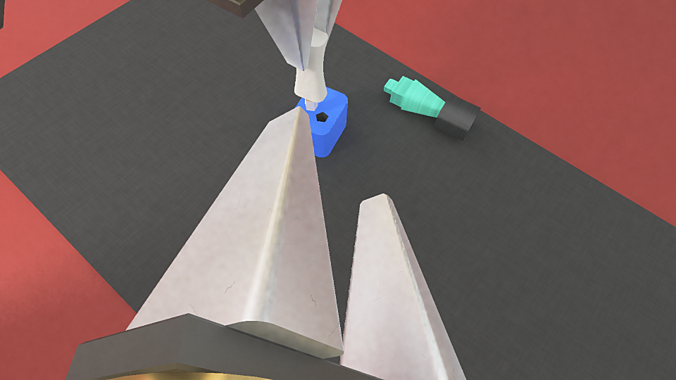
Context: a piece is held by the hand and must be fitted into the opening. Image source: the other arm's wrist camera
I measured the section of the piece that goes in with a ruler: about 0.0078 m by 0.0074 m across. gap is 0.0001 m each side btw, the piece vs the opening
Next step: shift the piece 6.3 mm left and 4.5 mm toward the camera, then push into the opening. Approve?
Not yet. That move goes the wrong way. Shift the piece 6.3 mm right and 4.5 mm toward the camera. Then guide it straight in.

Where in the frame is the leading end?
(311, 106)

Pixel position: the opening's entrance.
(321, 117)

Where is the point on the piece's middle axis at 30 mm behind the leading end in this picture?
(309, 70)

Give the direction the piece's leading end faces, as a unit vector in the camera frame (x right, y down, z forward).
[-0.03, 0.47, 0.88]

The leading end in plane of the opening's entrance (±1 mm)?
No

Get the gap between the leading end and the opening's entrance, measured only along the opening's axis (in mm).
4.8 mm

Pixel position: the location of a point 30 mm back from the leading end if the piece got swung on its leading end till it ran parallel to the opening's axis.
(309, 70)

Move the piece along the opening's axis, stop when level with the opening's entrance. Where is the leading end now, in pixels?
(311, 111)

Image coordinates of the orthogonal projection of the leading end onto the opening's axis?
(321, 112)

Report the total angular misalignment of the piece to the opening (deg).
0°
